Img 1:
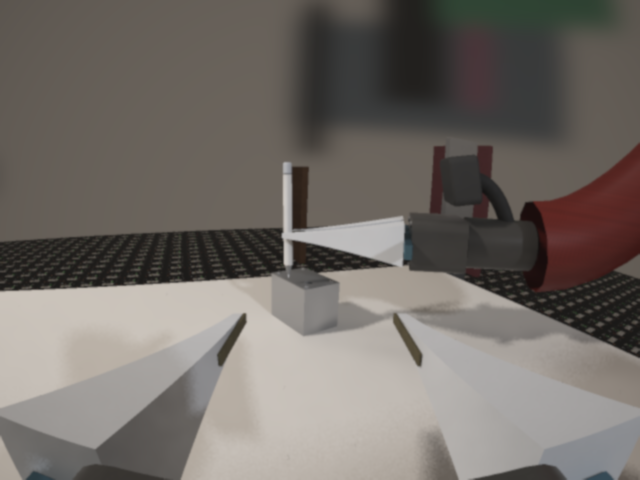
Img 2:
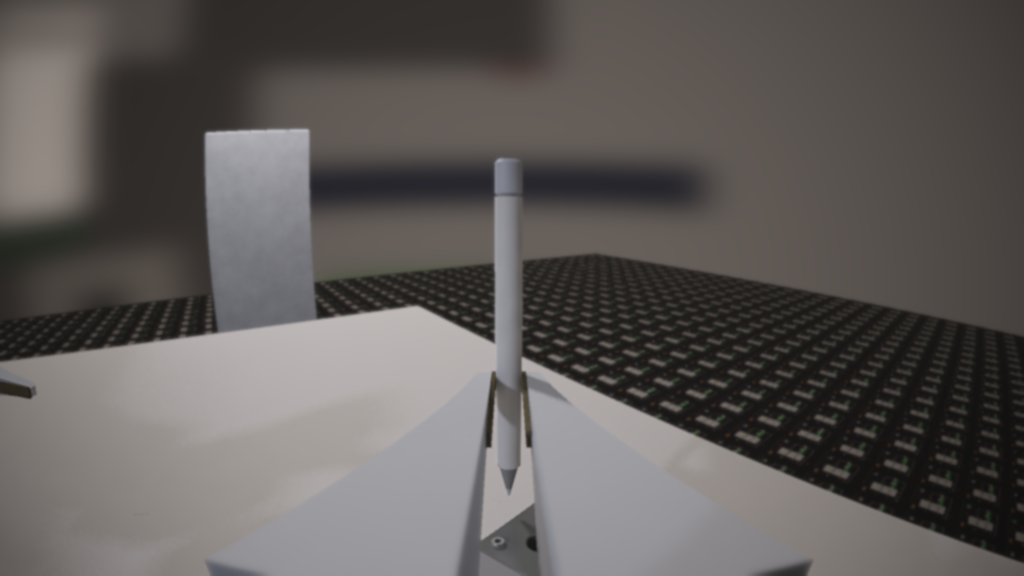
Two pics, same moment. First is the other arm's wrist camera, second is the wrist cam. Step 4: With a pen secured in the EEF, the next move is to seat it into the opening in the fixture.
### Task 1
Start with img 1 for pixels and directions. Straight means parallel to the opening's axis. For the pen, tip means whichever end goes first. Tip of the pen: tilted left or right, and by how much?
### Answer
Right by 2°
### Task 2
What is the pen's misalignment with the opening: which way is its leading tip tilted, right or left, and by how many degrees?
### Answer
Right, 2 degrees
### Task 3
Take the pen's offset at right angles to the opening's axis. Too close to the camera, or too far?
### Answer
Too close.
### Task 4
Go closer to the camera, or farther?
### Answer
Farther.
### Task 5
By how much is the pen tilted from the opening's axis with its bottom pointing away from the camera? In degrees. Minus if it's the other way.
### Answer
0
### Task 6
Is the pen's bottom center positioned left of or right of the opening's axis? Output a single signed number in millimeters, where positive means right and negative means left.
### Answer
-19
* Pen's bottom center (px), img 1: (288, 277)
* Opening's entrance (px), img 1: (308, 282)
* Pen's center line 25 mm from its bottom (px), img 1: (288, 250)
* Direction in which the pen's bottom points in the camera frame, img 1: [0.00, 0.98, 0.22]
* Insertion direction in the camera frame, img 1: [-0.04, 0.97, 0.23]
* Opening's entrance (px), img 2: (540, 542)
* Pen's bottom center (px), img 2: (508, 495)
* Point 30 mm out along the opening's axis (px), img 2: (543, 461)
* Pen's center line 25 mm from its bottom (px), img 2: (508, 427)
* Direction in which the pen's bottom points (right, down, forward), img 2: [0.00, 0.99, 0.16]
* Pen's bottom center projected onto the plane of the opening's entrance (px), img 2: (508, 509)
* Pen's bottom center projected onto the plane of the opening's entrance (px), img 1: (288, 283)
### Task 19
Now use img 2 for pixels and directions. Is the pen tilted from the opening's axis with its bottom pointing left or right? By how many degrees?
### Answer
0°
